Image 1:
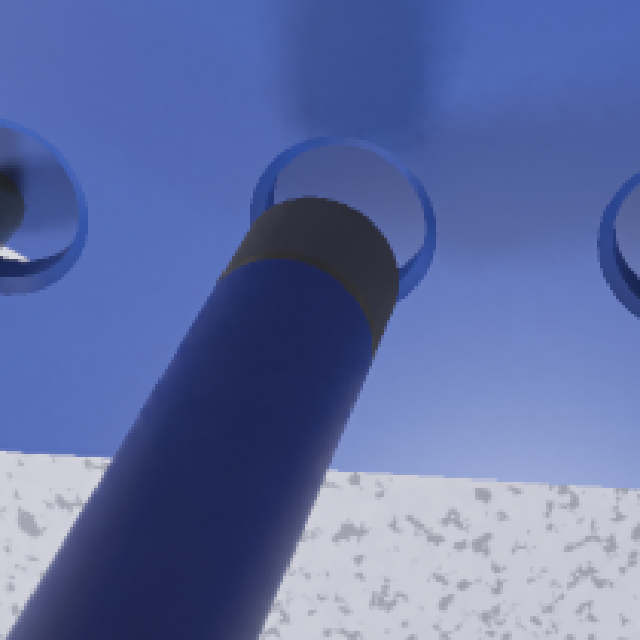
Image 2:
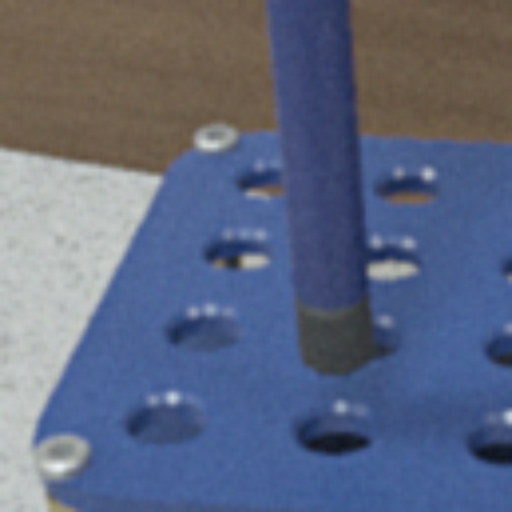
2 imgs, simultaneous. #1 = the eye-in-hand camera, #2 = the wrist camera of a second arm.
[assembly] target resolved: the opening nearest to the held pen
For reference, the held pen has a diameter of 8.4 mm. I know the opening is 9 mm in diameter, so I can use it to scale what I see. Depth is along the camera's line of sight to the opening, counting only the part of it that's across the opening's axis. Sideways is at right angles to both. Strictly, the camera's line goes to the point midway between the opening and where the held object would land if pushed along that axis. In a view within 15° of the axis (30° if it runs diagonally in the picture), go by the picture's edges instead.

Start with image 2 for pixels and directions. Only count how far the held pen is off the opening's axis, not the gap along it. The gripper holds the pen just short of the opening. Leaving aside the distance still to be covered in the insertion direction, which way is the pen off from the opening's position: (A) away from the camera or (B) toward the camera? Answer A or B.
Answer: A
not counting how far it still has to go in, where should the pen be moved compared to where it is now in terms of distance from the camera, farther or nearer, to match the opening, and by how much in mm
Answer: nearer, 1 mm
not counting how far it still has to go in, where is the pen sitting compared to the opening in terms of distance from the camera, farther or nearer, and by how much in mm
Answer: farther, 1 mm
